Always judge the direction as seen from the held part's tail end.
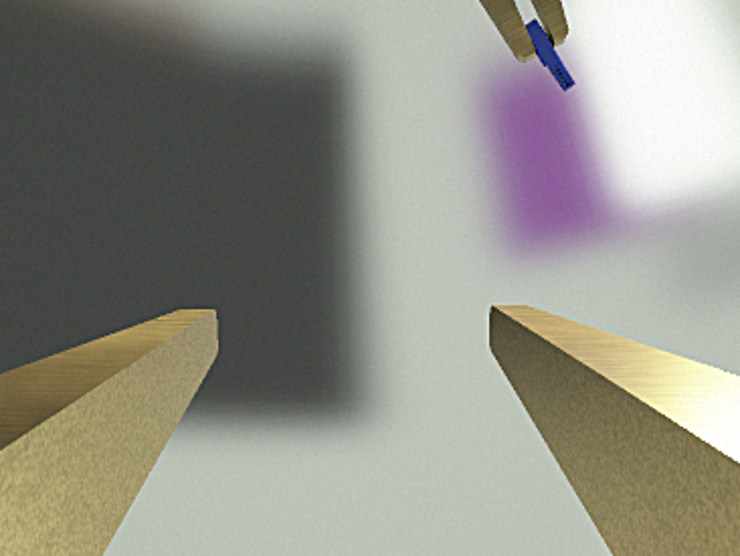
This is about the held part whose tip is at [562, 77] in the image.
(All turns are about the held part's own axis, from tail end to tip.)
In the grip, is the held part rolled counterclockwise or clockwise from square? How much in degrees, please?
clockwise, 15°
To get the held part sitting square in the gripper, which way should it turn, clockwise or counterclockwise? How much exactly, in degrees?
counterclockwise, 15°
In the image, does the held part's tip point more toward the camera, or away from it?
toward
